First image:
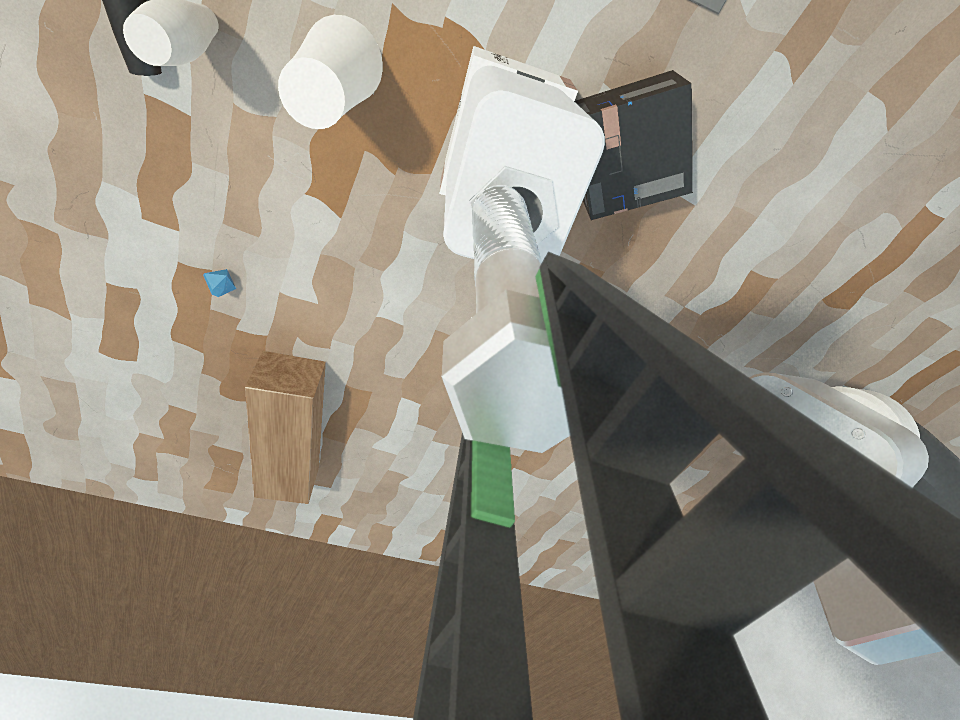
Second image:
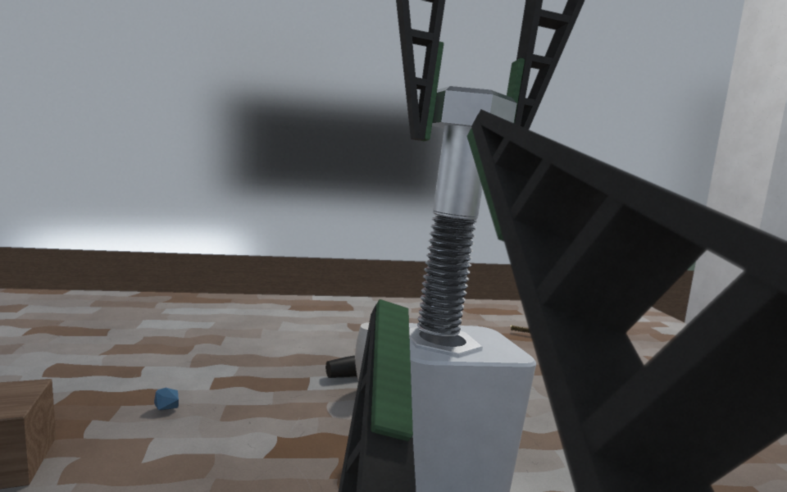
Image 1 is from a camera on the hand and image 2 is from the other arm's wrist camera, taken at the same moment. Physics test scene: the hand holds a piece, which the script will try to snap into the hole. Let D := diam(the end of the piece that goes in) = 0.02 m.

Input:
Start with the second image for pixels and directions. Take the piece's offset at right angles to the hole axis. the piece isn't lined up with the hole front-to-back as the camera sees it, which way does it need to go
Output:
forward, toward the camera

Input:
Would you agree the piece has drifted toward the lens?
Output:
No

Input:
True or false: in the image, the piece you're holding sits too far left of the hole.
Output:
True

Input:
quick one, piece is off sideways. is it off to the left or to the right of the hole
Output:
to the left
